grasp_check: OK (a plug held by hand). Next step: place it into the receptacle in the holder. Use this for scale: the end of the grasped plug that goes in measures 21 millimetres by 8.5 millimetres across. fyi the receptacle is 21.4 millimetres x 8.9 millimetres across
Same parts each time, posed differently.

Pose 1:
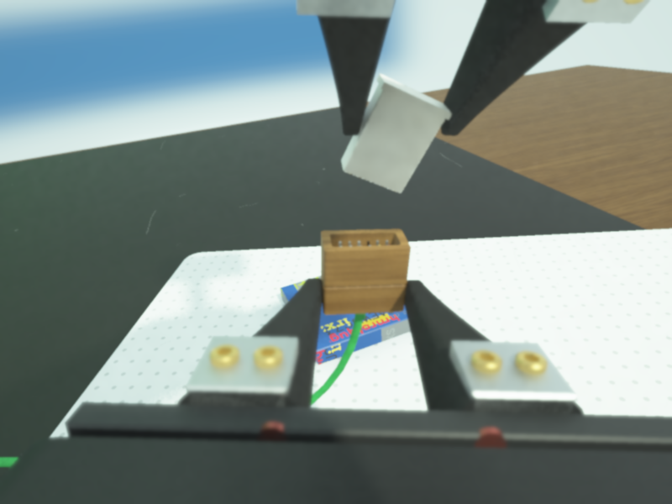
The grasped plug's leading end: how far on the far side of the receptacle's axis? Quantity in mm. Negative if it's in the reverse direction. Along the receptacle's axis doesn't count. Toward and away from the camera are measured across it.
14.6

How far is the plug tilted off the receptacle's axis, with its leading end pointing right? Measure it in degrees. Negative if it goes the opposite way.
-23

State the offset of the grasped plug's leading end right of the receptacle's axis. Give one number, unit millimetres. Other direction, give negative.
0.7

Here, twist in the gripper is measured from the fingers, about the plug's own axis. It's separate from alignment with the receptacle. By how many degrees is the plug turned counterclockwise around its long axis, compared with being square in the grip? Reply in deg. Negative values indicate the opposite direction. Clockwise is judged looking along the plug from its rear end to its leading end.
-2

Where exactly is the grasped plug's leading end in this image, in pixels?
[370, 177]

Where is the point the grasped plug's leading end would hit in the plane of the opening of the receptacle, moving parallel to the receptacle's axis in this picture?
[368, 220]

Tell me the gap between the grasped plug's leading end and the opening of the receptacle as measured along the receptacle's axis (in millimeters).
15.4 mm

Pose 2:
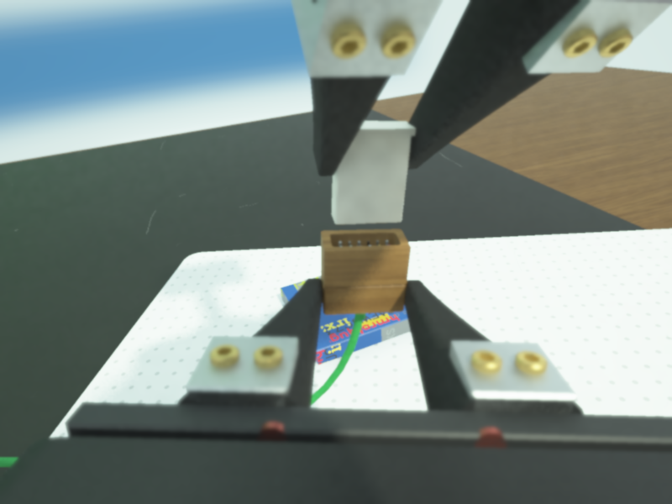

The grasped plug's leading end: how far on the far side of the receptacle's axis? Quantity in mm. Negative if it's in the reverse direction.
4.2

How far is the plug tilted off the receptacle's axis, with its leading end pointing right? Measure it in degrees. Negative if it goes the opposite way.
0

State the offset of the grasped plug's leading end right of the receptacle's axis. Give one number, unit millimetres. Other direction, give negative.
0.0

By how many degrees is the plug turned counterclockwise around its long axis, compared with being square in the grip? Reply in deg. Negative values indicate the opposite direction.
-9

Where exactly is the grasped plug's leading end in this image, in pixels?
[366, 218]

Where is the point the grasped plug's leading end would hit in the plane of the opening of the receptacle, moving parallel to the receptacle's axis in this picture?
[365, 233]

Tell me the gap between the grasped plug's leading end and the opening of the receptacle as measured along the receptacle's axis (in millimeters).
5.4 mm

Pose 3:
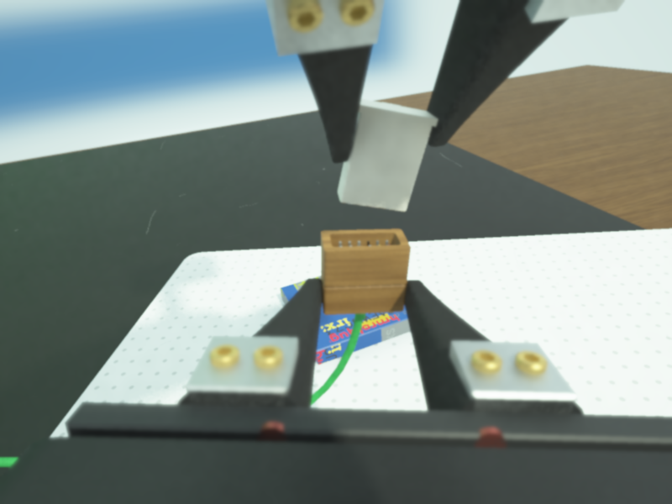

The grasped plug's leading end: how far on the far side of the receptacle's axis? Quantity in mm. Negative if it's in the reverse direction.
5.6

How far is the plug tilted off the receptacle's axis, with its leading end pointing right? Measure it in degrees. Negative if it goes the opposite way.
-10

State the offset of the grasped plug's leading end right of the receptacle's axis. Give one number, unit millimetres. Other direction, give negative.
1.3

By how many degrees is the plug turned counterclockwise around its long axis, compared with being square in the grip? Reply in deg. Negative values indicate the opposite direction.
-6

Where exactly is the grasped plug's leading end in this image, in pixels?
[371, 201]

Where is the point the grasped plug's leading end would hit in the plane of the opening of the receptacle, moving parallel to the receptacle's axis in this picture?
[369, 231]

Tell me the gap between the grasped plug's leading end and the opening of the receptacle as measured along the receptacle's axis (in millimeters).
10.4 mm

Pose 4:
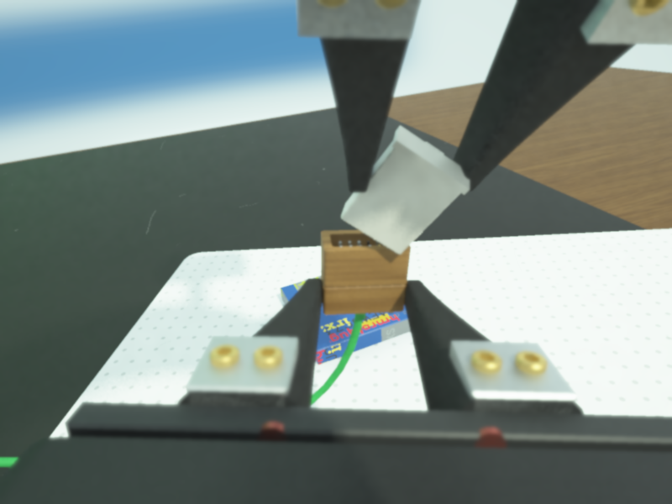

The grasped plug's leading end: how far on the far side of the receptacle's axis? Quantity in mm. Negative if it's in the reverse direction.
-4.8

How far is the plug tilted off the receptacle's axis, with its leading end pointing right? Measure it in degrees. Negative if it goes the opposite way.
-30

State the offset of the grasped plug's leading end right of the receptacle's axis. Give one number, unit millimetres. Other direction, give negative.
2.2

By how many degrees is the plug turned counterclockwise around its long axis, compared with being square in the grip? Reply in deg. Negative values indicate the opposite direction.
-20

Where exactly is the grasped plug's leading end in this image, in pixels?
[372, 228]

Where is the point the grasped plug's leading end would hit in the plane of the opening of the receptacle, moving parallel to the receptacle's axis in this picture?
[371, 246]

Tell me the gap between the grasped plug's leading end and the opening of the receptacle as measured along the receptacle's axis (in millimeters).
6.0 mm

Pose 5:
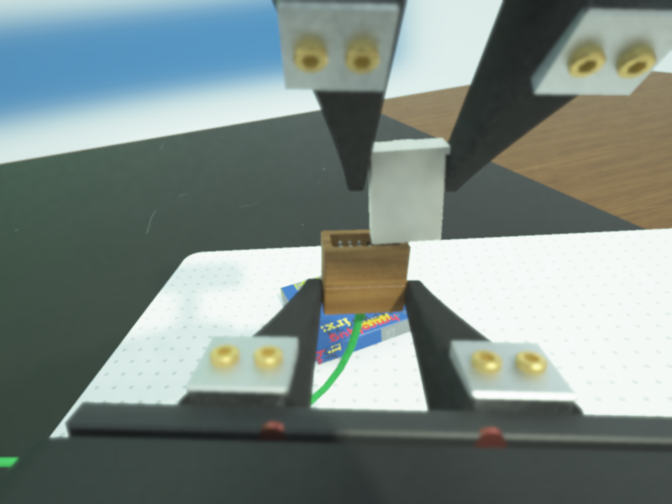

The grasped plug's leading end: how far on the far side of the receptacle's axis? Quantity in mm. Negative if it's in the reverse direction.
2.2

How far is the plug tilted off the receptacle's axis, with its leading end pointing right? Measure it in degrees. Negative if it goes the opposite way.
5

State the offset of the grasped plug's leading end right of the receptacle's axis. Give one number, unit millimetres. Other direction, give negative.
12.2

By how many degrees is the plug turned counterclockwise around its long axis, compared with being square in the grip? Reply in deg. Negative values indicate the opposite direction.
0

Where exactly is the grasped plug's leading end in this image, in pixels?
[404, 236]

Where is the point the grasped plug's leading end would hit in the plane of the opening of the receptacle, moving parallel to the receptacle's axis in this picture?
[404, 239]

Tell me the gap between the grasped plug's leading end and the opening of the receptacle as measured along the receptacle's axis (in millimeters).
1.1 mm

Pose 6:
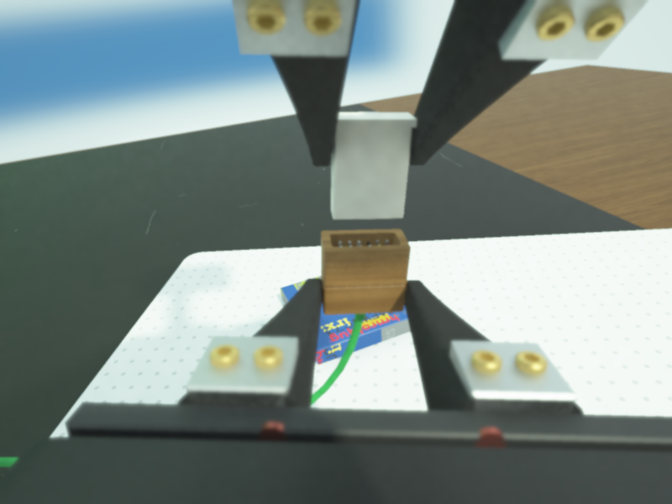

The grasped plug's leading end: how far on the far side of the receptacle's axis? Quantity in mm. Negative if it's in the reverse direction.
0.0

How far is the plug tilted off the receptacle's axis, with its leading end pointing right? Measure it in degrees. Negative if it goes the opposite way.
0

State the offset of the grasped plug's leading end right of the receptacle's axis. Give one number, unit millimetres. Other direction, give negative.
0.0

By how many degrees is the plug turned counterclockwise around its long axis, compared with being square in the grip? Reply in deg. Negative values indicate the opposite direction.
0

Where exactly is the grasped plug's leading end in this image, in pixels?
[366, 213]

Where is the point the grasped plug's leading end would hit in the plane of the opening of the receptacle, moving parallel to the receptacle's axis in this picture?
[364, 239]

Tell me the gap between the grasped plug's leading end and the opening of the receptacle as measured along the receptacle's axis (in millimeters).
8.7 mm

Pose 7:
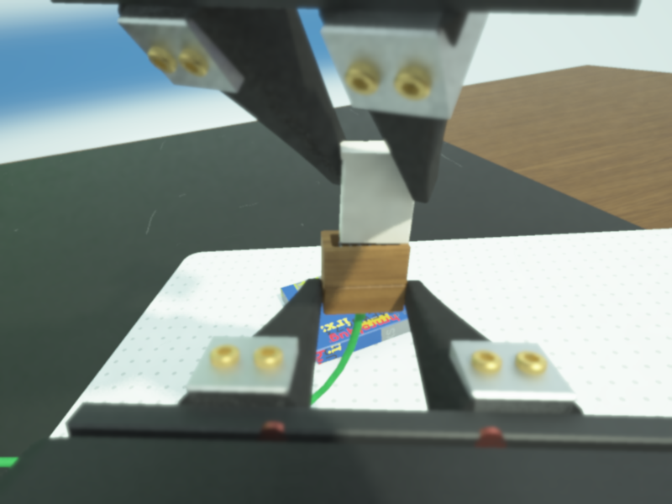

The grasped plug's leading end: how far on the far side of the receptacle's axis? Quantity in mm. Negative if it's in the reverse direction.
1.3

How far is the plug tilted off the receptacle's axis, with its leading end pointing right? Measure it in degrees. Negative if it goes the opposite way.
-1

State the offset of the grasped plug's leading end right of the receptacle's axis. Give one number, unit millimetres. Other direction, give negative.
2.6

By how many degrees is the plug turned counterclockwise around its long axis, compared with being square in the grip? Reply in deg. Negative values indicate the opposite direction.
32

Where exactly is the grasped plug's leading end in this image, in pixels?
[373, 236]

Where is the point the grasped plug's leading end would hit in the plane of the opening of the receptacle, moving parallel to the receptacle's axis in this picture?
[373, 238]

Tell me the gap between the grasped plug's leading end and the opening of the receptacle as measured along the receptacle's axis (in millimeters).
0.5 mm

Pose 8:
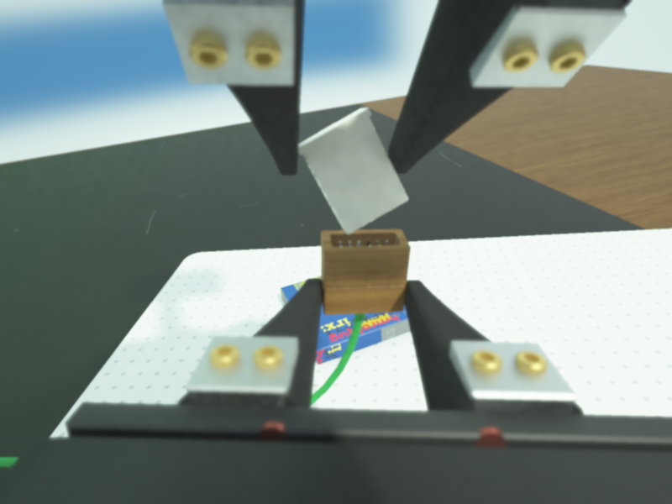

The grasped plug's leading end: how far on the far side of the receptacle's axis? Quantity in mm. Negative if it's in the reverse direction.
0.7

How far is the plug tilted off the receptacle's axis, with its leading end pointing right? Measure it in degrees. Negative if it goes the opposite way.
30

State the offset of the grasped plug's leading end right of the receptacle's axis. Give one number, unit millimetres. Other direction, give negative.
2.7

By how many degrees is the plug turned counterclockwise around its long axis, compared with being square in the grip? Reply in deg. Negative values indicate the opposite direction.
3

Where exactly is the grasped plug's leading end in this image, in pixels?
[375, 214]

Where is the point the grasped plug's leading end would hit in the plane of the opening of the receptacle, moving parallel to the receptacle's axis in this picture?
[373, 238]

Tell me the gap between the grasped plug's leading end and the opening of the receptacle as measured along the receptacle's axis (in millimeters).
8.3 mm
